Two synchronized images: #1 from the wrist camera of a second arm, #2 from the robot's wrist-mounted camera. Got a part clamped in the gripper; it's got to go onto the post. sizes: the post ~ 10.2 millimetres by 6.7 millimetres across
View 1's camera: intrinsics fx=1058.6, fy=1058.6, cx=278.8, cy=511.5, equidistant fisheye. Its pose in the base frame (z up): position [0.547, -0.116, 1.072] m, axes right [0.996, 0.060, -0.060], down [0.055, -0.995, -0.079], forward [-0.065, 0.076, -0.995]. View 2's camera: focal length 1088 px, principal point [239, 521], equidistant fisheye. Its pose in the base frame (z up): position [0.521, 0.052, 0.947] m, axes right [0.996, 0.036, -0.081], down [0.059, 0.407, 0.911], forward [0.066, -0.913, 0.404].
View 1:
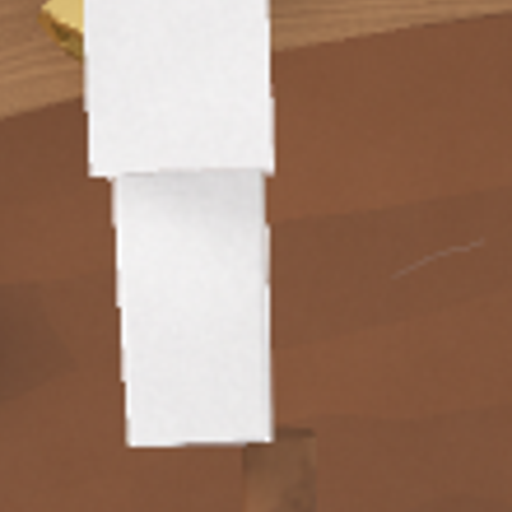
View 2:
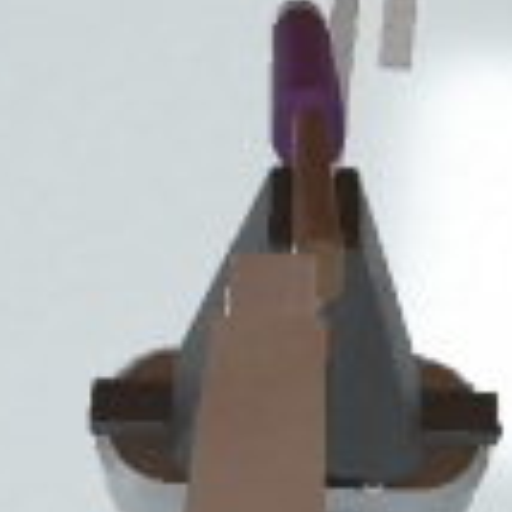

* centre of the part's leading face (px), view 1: [205, 426]
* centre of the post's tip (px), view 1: [279, 432]
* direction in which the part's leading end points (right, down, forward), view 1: [0.04, 0.96, 0.29]
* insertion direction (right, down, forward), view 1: [0.00, 0.98, 0.19]
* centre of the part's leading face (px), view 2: [274, 297]
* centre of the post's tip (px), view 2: [320, 271]
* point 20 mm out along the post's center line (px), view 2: [326, 340]
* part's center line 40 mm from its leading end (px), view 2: [260, 487]
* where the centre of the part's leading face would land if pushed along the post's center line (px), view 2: [274, 294]
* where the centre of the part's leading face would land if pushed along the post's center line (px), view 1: [205, 438]
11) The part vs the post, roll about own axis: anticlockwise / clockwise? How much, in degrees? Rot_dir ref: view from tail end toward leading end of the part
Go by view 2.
0°
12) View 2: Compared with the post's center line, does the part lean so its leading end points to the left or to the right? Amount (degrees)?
right, 2°
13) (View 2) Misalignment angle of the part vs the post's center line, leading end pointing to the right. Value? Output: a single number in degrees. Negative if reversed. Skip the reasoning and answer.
2
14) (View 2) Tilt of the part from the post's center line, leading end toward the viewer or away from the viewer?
toward
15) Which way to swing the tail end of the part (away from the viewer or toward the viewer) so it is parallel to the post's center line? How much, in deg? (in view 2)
toward, 5°
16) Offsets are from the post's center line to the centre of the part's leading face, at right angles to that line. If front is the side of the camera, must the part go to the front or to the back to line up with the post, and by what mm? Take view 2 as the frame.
To the front, 3.5 mm.
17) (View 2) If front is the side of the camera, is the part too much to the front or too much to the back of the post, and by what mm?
Too much to the back, 3.5 mm.
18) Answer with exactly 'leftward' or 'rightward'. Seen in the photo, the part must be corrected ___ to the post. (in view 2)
rightward
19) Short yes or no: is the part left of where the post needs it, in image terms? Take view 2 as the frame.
Yes
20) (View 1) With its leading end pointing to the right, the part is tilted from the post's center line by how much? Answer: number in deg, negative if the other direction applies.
2
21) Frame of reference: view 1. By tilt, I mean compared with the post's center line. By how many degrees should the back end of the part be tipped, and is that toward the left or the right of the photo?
2°, toward the right.
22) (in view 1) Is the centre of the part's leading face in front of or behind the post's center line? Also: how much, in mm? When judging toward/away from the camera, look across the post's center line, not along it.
in front, 3.8 mm
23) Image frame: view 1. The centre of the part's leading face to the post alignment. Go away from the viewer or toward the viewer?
away
